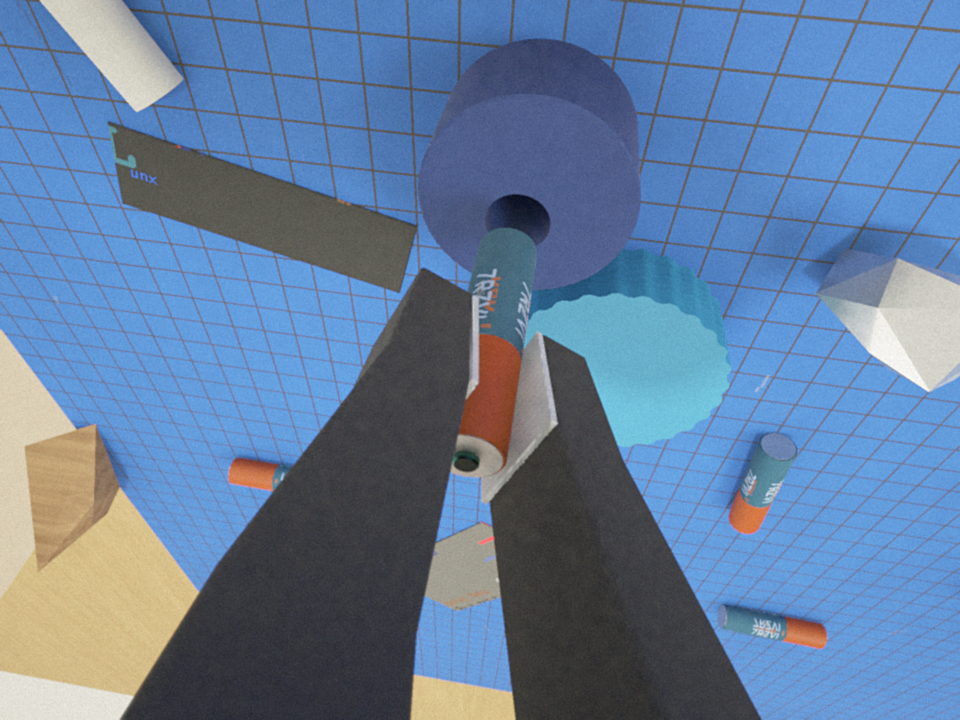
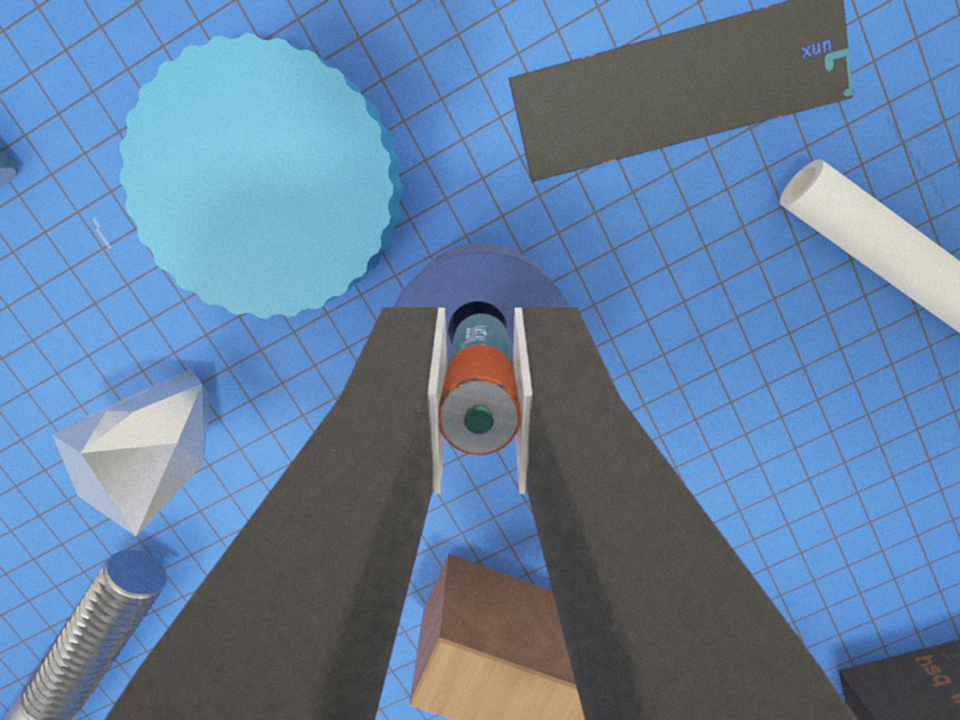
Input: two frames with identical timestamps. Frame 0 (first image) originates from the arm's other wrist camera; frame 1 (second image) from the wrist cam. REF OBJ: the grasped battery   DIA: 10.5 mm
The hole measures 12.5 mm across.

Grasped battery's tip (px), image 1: (507, 251)
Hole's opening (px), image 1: (517, 223)
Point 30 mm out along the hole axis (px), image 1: (496, 334)
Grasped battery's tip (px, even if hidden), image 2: (481, 340)
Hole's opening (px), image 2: (477, 330)
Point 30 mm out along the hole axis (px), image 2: (475, 368)
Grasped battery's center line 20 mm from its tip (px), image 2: (480, 367)
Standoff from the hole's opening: 9.4 mm
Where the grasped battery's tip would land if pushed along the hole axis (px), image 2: (481, 330)
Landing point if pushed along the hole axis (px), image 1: (513, 221)

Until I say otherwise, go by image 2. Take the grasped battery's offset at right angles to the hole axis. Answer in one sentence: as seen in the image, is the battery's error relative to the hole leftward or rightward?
Its error is rightward.

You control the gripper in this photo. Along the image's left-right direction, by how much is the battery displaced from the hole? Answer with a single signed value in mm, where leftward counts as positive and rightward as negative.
-0.8 mm

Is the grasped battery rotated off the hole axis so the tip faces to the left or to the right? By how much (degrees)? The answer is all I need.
0 degrees

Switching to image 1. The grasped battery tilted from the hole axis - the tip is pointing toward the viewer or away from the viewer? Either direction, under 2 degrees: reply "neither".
neither

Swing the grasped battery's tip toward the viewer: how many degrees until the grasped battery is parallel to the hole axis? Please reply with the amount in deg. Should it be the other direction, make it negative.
0

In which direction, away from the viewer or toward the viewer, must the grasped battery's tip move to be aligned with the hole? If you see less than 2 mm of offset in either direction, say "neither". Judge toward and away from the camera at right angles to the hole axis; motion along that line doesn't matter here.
neither
